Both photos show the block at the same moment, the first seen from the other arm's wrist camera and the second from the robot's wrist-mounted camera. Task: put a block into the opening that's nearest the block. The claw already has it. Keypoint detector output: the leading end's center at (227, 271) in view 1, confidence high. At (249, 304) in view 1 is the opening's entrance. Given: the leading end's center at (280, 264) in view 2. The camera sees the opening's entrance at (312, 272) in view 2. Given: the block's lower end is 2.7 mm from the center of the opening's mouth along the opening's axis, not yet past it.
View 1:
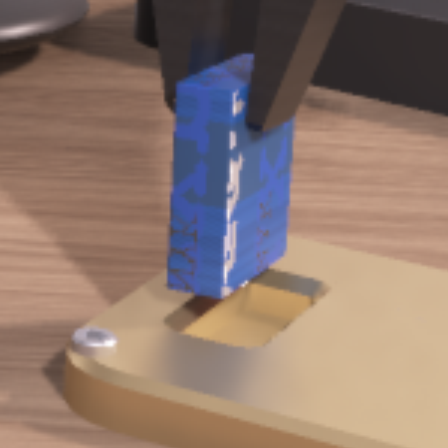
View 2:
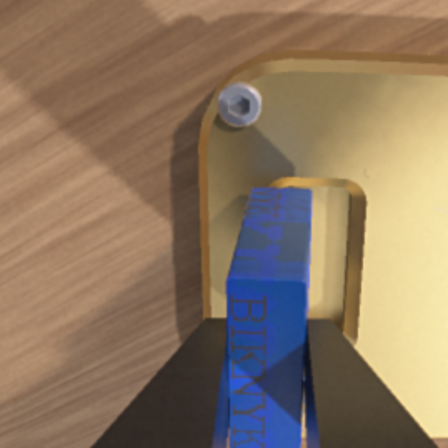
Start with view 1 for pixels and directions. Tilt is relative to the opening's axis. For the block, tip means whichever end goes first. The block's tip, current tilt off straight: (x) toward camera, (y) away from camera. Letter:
x
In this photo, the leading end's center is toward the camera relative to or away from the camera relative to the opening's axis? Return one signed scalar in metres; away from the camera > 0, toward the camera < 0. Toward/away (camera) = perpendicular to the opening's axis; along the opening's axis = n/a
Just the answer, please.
0.004
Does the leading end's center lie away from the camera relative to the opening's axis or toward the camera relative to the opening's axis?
Away
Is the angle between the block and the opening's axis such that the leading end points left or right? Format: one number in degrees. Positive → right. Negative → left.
2
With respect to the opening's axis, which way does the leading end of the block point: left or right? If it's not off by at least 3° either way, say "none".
none
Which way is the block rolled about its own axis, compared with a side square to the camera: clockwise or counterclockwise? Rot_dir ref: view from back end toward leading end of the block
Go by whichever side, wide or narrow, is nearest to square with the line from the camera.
Clockwise
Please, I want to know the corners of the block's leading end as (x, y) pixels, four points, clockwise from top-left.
(164, 288), (232, 244), (287, 254), (222, 299)
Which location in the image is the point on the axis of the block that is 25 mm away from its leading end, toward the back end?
(238, 82)
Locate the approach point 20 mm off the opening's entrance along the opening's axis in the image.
(264, 155)
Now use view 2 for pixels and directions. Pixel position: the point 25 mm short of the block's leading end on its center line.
(266, 365)
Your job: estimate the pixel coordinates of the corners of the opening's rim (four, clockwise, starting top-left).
(276, 190), (353, 192), (344, 346), (274, 345)
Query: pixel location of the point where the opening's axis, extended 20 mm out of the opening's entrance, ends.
(316, 352)
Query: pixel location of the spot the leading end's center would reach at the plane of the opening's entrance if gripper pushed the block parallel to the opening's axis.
(280, 255)
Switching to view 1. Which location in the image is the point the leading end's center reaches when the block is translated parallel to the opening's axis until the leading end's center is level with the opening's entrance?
(225, 290)
